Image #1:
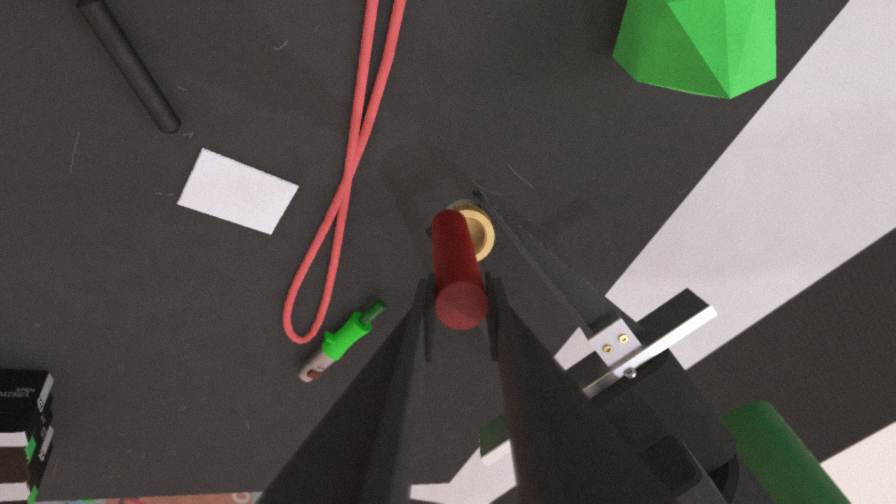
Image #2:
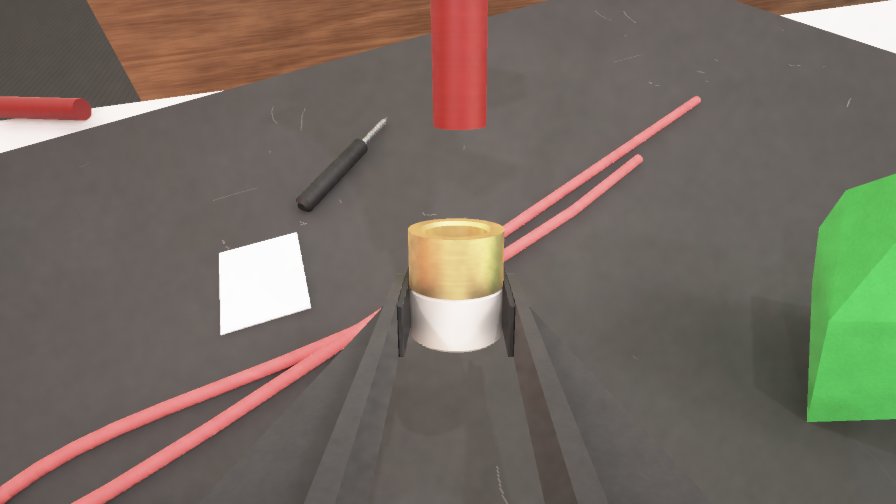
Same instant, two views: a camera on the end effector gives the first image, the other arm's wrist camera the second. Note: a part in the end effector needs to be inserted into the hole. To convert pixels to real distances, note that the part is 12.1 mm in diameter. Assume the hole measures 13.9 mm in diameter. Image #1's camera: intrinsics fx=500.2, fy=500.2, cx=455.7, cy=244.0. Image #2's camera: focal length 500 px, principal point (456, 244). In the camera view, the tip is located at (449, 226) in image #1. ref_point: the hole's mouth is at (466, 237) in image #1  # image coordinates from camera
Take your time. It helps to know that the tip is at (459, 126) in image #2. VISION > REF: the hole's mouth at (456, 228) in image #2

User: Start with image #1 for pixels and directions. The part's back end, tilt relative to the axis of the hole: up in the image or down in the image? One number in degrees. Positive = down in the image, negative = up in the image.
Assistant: 5
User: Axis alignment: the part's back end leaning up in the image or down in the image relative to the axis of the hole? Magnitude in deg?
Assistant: 5° down
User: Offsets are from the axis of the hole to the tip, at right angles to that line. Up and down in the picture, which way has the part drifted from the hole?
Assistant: Up
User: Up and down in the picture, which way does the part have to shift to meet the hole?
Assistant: Down
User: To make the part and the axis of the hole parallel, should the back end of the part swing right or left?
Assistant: Left
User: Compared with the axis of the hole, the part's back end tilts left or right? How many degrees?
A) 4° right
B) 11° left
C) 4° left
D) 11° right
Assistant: A
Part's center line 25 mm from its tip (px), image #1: (453, 253)
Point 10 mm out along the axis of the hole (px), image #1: (467, 244)
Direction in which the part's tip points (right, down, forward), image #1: [-0.06, -0.35, 0.94]
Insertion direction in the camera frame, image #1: [0.00, -0.26, 0.97]
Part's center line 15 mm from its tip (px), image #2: (459, 56)
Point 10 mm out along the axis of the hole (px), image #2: (456, 182)
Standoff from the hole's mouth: 21.5 mm
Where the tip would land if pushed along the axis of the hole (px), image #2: (459, 218)
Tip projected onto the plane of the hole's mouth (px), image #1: (450, 213)
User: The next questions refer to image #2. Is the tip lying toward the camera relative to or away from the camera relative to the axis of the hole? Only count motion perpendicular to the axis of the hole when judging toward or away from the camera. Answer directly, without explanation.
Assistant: Away
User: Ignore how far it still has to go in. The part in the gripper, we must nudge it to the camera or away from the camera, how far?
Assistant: To the camera, 11.1 mm.
